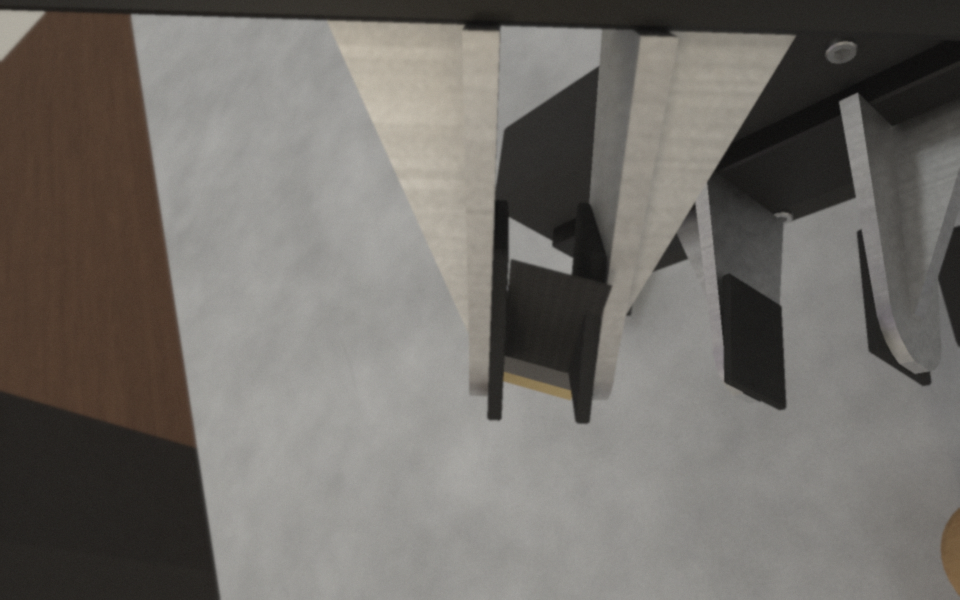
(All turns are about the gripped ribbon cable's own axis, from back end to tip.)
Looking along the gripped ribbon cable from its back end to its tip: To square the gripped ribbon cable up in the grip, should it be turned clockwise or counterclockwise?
counterclockwise

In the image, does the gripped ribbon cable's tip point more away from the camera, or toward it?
away
